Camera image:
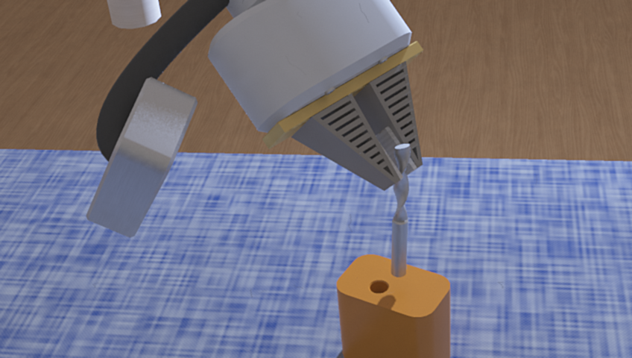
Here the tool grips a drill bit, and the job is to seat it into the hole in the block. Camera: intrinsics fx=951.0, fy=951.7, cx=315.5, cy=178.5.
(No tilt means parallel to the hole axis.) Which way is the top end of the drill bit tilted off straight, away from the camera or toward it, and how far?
Away from the camera, 3 degrees

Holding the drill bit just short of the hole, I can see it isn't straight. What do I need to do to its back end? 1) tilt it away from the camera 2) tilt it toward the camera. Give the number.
2

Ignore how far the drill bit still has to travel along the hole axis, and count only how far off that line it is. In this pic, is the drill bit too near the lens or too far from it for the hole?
Too far

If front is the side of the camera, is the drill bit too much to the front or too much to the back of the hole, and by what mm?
Too much to the back, 1 mm.

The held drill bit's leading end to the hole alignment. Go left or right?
left

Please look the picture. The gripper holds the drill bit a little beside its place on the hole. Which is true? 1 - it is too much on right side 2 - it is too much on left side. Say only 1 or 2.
1
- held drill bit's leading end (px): (398, 273)
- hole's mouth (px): (378, 286)
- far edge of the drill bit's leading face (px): (398, 270)
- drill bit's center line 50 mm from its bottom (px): (401, 187)
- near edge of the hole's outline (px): (379, 292)
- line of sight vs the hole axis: 49°
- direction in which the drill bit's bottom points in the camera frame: [0.02, 0.85, 0.52]
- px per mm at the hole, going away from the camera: 1.3
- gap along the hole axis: 7 mm
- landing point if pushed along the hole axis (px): (398, 283)
